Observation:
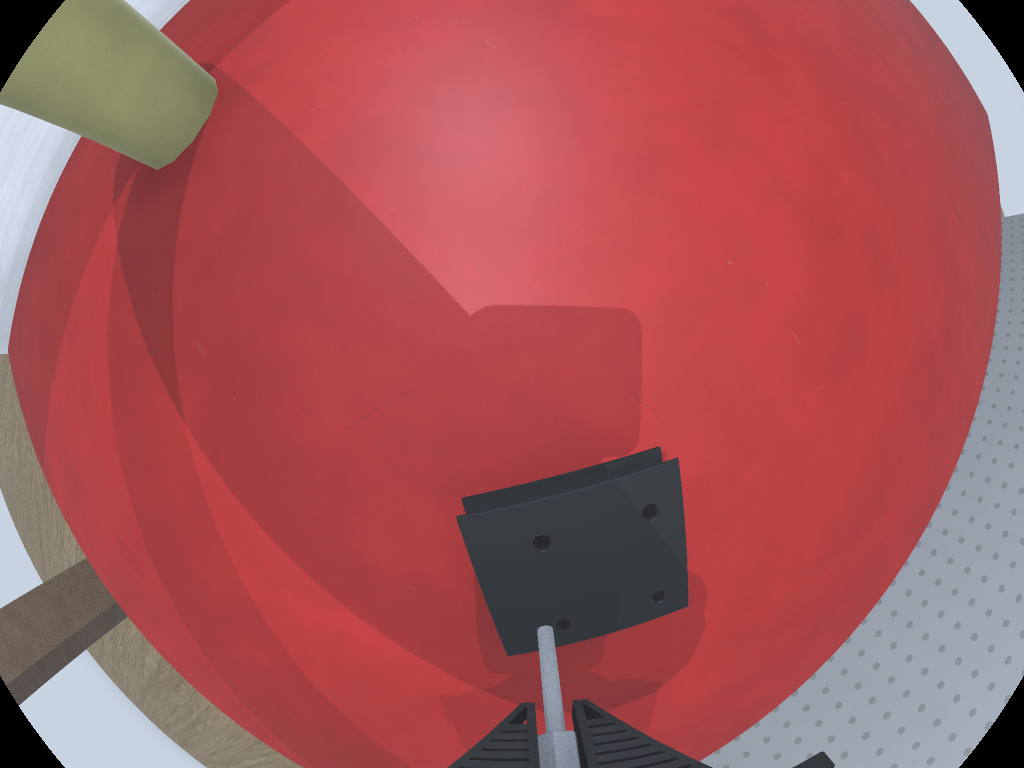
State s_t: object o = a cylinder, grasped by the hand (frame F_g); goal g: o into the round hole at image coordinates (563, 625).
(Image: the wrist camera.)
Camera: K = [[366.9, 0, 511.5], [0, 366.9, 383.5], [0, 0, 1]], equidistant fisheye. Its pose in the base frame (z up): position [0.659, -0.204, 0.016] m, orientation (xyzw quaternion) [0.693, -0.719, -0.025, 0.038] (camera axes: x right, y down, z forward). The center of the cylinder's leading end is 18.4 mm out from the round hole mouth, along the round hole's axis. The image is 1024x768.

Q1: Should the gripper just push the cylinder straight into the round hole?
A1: No. Swing the cylinder's rear end 2 deg right and 11 deg closer to the camera, pivoting on its leading end. Move the cylinder 6.4 mm right and 16.9 mm farther from the camera. Then slide it straight in.
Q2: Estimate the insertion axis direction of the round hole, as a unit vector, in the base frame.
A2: [0.00, 0.00, -1.00]
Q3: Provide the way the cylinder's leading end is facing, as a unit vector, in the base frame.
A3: [0.19, -0.01, -0.98]
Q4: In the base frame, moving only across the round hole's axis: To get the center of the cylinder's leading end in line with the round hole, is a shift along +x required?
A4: No
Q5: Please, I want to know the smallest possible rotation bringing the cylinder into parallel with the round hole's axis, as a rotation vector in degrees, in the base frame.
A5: [1, 11, 0]
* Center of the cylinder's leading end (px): (545, 629)
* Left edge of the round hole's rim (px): (555, 626)
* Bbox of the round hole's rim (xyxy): [555, 619, 571, 630]
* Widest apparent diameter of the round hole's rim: 16 px
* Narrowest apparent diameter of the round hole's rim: 11 px
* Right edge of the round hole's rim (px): (571, 623)
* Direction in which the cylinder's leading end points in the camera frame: [-0.02, -0.28, 0.96]
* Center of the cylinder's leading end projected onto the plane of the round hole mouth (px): (540, 595)
